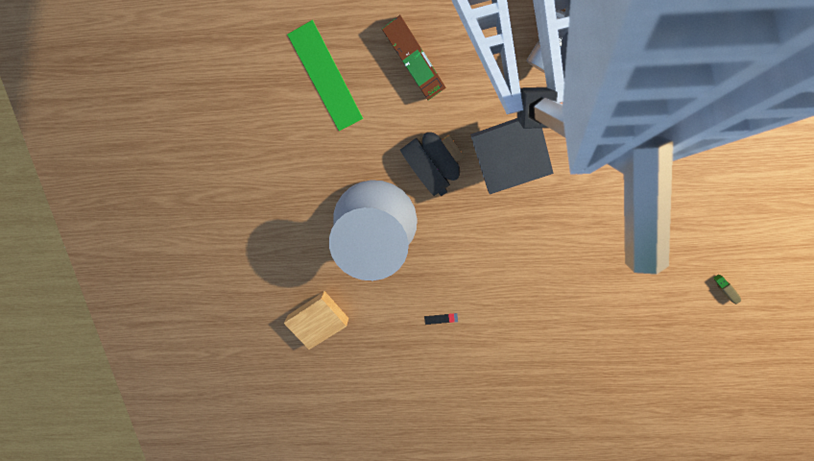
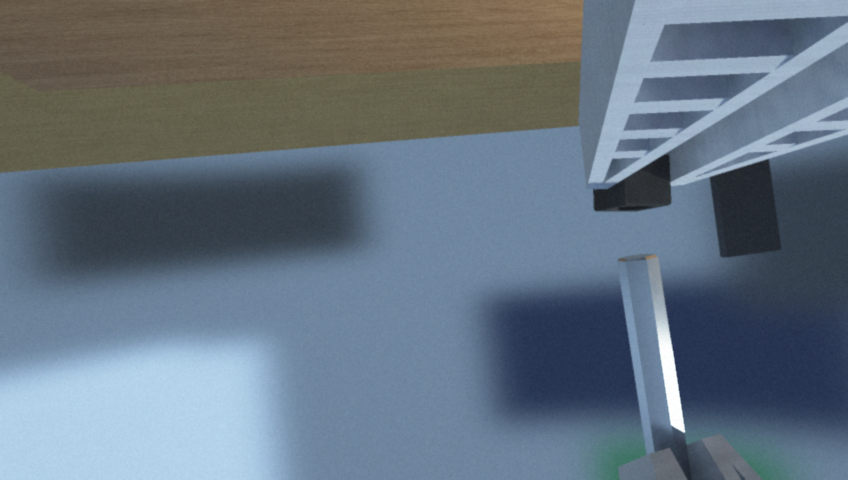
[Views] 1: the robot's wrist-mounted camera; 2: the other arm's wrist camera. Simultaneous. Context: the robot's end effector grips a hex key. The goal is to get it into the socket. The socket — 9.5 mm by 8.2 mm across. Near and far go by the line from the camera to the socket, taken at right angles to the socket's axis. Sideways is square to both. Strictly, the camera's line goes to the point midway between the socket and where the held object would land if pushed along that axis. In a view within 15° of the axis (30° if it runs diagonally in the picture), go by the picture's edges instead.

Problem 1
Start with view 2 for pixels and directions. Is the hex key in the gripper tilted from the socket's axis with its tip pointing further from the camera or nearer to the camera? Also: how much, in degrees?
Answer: Nearer, 8°

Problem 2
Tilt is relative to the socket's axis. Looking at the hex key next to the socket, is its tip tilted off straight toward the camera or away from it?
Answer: Its tip is tilted off toward the camera.

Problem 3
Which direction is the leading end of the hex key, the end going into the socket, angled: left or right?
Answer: left

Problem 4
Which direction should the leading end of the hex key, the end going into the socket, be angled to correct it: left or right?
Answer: right

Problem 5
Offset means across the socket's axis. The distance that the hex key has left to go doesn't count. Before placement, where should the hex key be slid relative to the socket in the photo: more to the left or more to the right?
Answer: It should be slid more to the left.

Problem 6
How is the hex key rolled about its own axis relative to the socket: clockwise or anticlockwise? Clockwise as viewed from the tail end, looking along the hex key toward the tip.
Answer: Anticlockwise

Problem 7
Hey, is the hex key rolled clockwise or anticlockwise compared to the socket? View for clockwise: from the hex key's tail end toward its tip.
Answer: Anticlockwise

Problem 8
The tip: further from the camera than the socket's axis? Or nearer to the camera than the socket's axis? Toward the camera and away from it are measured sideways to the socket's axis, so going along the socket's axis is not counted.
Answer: Nearer
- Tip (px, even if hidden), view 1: (545, 110)
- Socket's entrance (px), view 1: (540, 110)
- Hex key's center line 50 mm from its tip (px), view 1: (609, 143)
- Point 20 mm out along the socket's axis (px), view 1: (548, 117)
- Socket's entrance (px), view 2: (630, 208)
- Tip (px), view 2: (636, 256)
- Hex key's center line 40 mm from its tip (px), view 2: (662, 426)
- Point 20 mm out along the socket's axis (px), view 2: (634, 294)
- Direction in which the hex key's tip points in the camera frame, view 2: [-0.16, -0.99, -0.02]
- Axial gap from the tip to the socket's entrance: 11 mm
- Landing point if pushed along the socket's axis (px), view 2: (634, 207)
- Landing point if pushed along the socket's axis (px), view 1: (540, 106)

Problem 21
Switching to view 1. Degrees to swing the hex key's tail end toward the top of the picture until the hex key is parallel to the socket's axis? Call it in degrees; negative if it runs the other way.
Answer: 2
